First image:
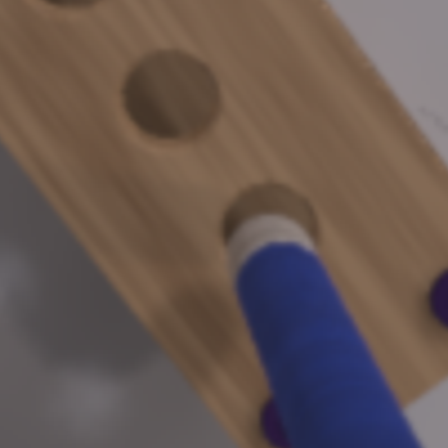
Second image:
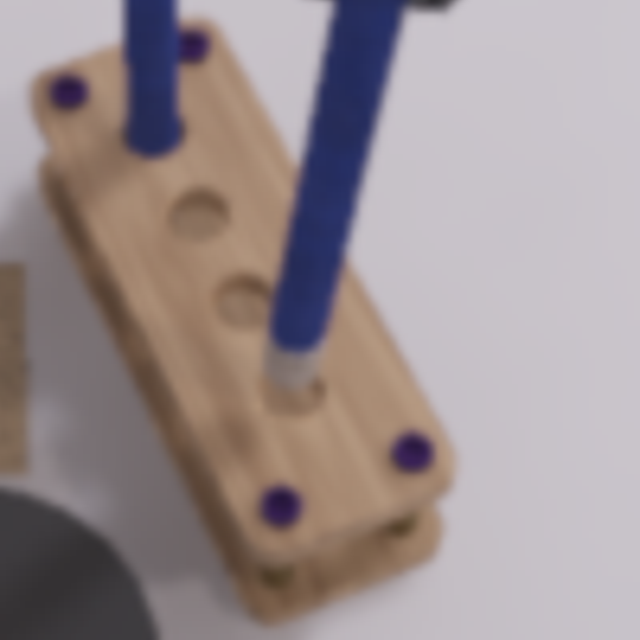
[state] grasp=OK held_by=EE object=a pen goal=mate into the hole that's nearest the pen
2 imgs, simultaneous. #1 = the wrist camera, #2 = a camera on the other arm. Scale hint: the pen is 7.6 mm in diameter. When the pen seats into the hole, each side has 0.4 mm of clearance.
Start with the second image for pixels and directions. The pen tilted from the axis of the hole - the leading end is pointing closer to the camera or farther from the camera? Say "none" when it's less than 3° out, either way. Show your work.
If it were straight, the pen would be seen about 28° from end-on
It's seen about 27° from end-on
Its tail end leans 28 - 27 = 1° closer to the camera, so its leading end points farther from the camera
So: none
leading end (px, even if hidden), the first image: x=268, y=255
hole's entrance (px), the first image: x=267, y=234
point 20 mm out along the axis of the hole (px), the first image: x=276, y=289
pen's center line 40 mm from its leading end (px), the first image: x=329, y=391
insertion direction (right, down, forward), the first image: [-0.06, -0.18, 0.98]
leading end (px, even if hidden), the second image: x=289, y=366
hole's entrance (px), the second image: x=289, y=390
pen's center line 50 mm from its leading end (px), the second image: x=334, y=165
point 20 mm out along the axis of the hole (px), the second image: x=294, y=317
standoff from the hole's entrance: 7.3 mm
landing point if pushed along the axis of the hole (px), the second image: x=287, y=391
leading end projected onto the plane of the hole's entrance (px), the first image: x=265, y=236
